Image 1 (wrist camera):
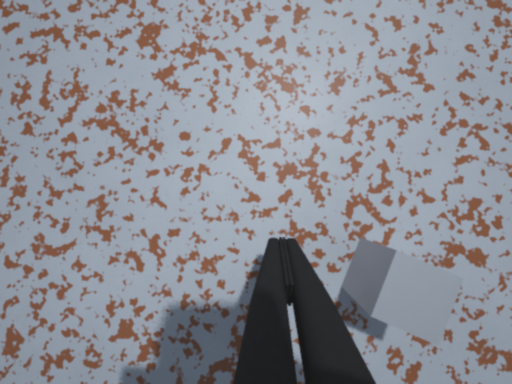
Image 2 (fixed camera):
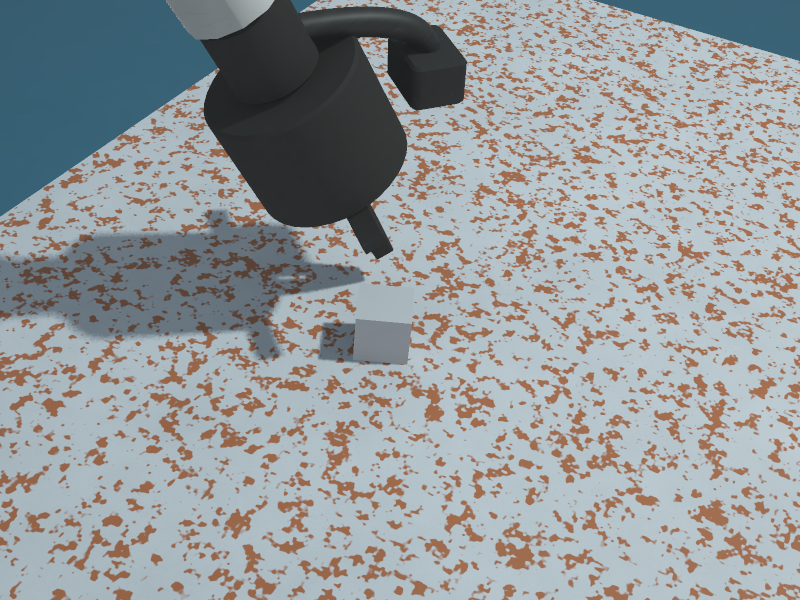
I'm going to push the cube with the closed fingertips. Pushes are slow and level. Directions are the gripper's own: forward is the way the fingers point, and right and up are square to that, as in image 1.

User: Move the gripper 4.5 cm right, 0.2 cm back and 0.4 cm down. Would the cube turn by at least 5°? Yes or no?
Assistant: Yes

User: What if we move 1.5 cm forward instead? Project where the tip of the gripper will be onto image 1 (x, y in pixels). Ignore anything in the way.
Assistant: [278, 226]
